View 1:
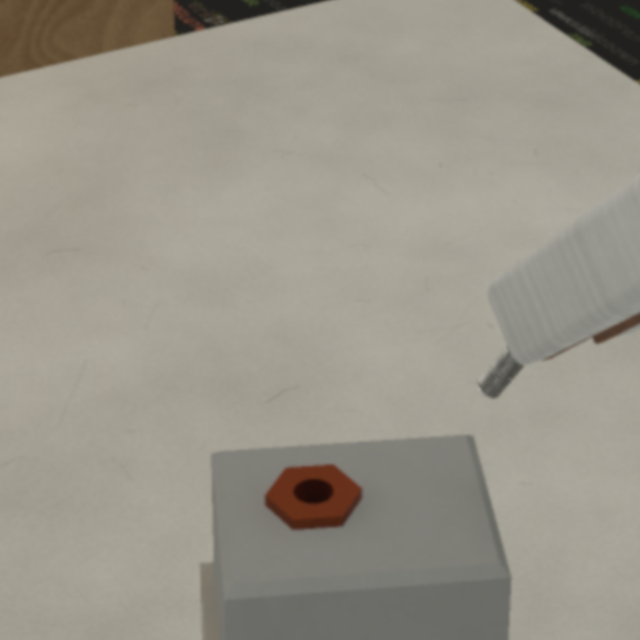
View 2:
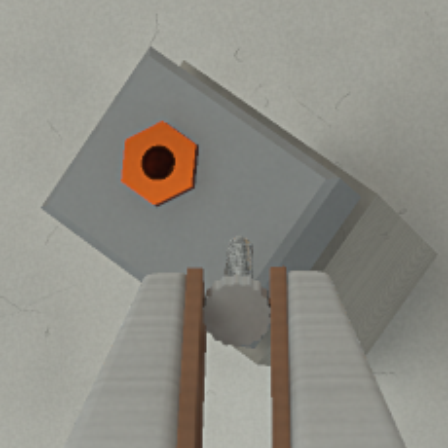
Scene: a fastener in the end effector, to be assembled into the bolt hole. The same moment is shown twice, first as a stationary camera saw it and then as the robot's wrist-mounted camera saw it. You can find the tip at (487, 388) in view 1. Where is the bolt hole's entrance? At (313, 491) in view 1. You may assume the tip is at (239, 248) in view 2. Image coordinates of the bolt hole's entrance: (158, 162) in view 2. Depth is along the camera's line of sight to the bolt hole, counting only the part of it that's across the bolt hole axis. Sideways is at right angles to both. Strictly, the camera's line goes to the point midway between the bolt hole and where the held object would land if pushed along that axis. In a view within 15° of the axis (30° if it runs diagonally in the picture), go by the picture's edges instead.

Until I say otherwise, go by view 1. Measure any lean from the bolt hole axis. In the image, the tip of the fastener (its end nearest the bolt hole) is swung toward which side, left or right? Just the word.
left
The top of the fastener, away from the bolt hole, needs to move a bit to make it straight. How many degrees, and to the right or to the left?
28° to the left
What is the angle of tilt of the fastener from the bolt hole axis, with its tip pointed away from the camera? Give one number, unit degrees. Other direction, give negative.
13
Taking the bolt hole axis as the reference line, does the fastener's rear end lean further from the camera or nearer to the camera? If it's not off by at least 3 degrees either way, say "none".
nearer
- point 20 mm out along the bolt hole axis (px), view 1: (313, 338)
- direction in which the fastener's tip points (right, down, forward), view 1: [-0.49, 0.67, 0.56]
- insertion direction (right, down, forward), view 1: [-0.02, 0.89, 0.45]
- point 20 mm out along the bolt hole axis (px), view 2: (105, 133)
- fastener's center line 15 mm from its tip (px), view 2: (237, 301)
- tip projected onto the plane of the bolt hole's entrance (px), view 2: (265, 259)
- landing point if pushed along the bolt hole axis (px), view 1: (483, 490)
